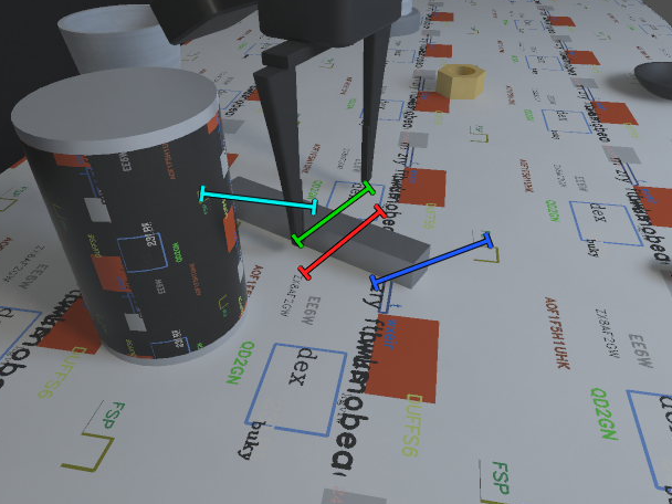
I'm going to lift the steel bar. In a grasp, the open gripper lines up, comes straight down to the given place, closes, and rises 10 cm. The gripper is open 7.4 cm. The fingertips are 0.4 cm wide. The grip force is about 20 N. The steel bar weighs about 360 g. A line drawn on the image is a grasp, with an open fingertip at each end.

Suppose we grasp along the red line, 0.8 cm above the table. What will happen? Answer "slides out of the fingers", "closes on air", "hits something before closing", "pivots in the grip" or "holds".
holds
